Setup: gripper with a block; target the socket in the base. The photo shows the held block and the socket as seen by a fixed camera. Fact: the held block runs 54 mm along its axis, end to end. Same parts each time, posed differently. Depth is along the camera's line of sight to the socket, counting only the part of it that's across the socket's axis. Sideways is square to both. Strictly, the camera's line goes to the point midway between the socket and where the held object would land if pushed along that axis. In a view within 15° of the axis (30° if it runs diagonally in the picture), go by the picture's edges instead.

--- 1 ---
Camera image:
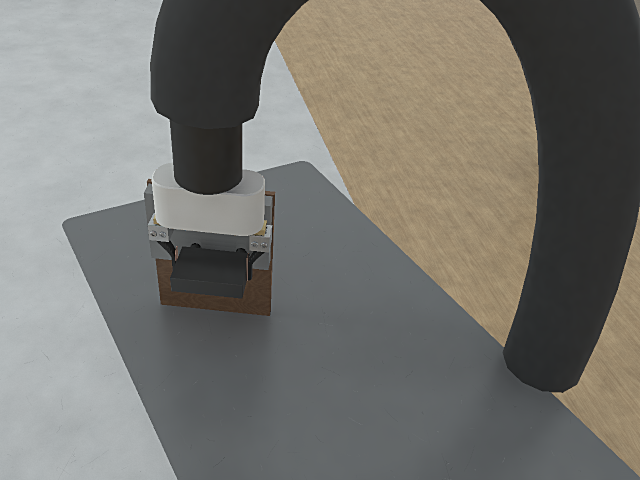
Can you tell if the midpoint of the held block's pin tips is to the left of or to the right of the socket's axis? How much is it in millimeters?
0.0 mm

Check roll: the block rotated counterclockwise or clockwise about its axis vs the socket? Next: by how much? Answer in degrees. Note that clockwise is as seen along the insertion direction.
0°

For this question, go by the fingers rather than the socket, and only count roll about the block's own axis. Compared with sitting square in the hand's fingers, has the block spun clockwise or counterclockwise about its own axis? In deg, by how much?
0°

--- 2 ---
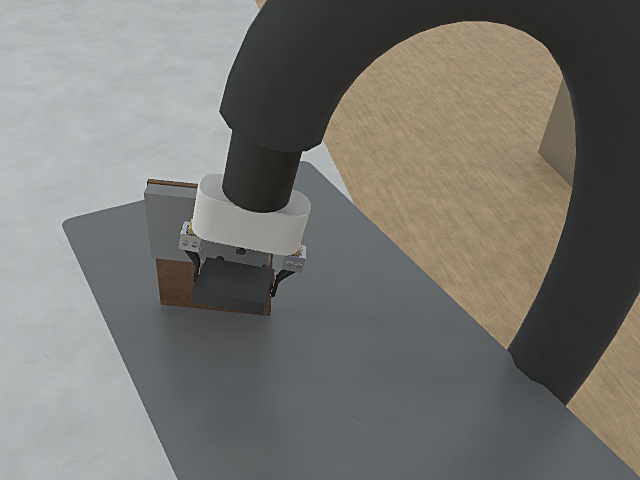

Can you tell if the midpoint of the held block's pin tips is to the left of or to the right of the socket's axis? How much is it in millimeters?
Right, 25.4 mm

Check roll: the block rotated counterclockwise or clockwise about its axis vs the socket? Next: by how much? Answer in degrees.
Clockwise, 2°

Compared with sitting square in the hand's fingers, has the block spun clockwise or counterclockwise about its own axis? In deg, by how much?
Counterclockwise, 8°

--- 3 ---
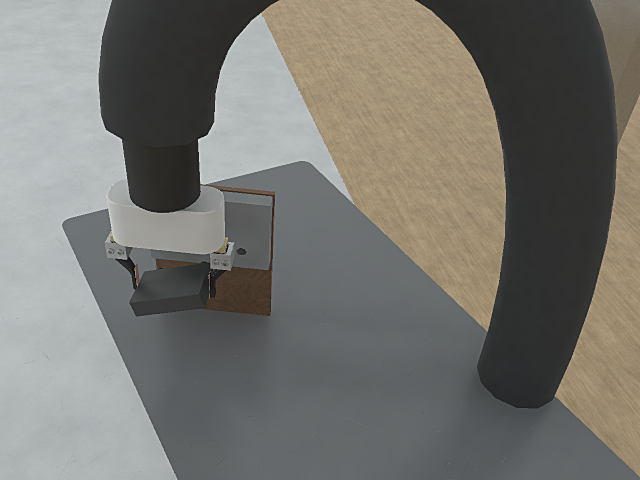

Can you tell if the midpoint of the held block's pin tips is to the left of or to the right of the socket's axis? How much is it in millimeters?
Left, 26.4 mm

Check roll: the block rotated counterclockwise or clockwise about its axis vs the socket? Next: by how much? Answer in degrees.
Counterclockwise, 17°

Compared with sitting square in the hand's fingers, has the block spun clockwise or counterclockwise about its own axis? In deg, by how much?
Counterclockwise, 17°

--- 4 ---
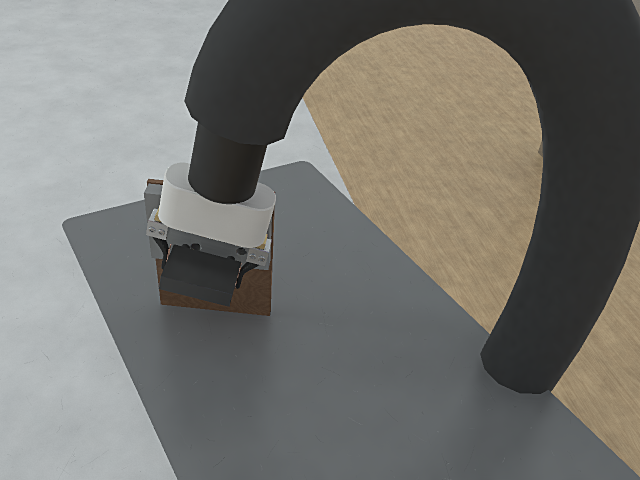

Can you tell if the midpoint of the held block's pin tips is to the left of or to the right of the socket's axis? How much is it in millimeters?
Left, 8.1 mm

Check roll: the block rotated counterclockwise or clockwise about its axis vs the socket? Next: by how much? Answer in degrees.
Clockwise, 12°

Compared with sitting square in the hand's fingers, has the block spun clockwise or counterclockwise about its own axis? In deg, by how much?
0°

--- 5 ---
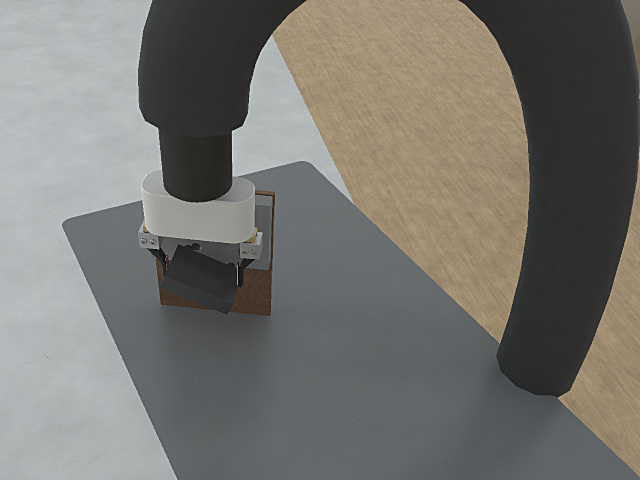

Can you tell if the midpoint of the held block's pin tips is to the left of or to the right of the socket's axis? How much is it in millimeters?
Left, 5.6 mm

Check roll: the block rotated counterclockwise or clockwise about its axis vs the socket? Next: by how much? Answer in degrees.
Clockwise, 22°

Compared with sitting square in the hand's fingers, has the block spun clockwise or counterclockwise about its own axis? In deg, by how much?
Clockwise, 22°

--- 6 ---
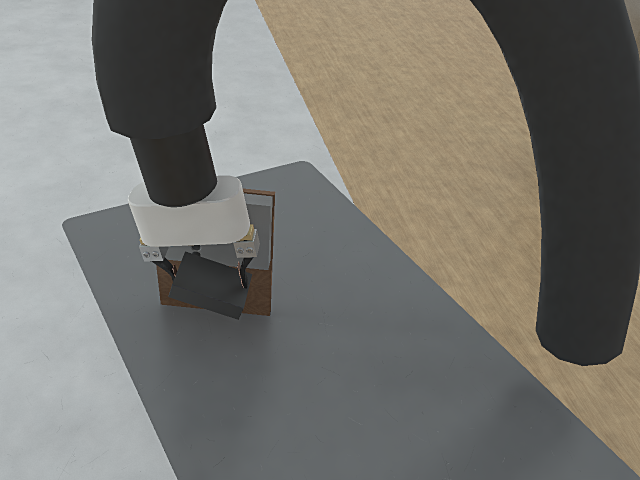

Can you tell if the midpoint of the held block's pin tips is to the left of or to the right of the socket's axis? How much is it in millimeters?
Right, 3.6 mm

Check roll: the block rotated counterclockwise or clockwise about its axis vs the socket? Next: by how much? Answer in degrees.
Clockwise, 17°

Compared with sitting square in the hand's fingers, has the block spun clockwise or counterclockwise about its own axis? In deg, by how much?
Clockwise, 28°

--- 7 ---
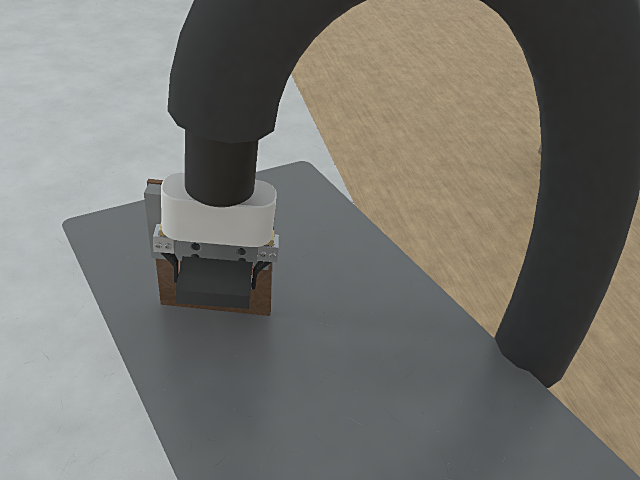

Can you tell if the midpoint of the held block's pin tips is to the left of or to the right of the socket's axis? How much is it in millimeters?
Right, 2.5 mm

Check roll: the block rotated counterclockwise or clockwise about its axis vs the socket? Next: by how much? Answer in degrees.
Clockwise, 4°

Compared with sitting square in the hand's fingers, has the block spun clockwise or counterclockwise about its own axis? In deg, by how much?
0°

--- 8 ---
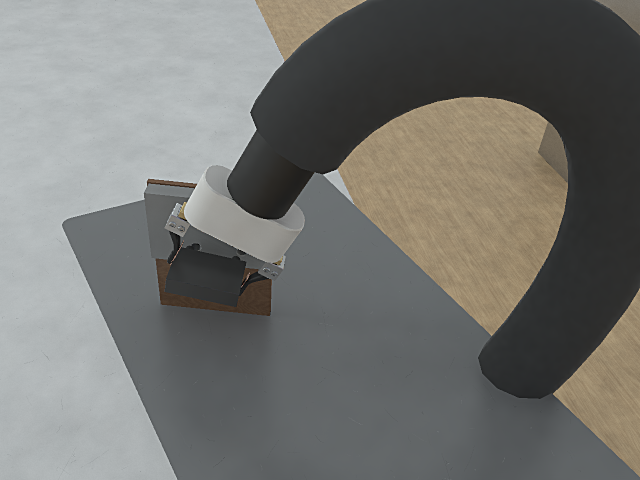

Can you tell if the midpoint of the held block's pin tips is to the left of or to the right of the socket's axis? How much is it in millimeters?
Left, 3.6 mm

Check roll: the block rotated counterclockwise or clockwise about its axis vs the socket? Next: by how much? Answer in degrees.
Clockwise, 10°

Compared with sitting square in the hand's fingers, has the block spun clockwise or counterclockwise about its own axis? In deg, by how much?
Counterclockwise, 16°
